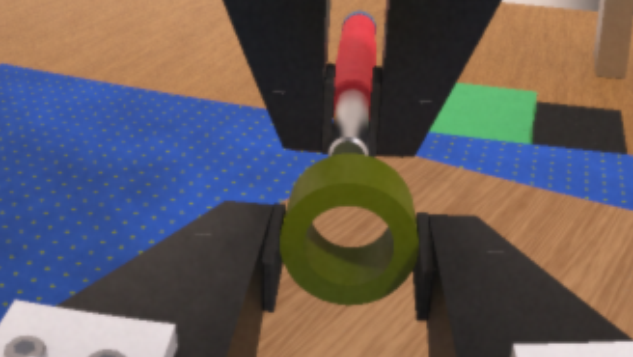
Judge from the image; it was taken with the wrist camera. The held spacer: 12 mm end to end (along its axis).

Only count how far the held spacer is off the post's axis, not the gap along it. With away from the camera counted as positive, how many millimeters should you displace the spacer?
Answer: -1 mm
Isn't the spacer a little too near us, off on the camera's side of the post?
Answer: No
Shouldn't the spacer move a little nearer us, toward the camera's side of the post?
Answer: Yes
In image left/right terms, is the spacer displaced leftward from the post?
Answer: No
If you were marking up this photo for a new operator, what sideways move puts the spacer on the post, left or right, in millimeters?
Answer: Left, 1 mm
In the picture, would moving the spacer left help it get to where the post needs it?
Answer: Yes
